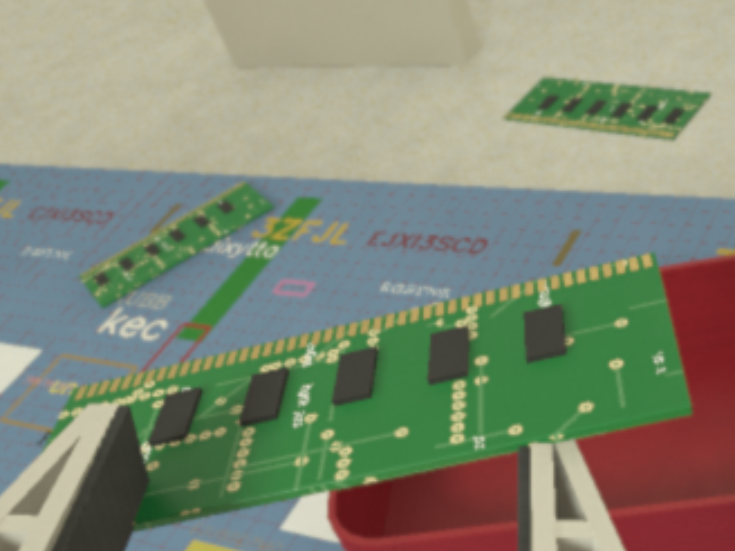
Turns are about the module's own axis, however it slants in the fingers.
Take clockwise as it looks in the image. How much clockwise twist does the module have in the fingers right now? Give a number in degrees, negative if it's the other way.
-15

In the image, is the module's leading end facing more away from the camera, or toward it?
Away

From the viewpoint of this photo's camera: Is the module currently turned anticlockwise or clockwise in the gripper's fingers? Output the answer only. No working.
Anticlockwise
